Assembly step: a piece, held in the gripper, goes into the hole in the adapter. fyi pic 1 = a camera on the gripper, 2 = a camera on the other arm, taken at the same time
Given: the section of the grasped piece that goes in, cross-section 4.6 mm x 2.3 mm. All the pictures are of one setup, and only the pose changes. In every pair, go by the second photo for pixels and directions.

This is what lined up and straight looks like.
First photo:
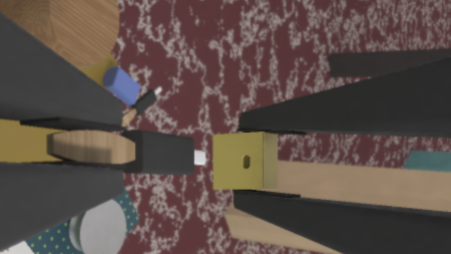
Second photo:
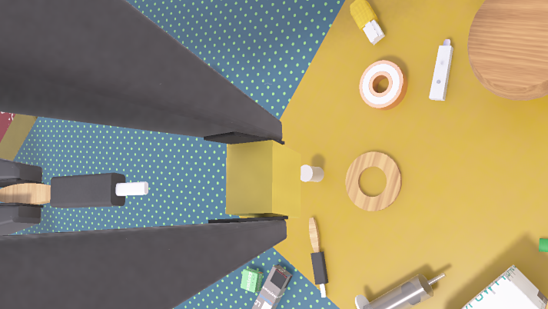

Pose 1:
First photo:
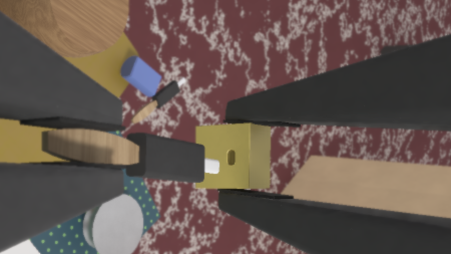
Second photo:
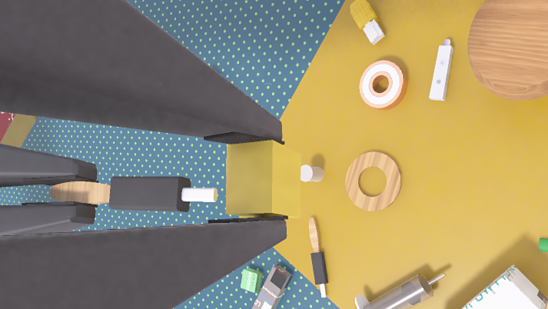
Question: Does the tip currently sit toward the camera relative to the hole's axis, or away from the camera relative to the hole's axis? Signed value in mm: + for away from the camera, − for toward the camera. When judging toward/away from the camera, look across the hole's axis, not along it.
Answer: 0

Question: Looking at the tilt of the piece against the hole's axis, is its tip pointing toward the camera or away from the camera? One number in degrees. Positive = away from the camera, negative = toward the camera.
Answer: -1

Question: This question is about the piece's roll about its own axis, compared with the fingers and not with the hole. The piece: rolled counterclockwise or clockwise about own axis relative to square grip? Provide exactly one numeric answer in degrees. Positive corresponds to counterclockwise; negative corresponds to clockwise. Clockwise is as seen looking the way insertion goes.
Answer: 0

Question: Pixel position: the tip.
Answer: (215, 194)
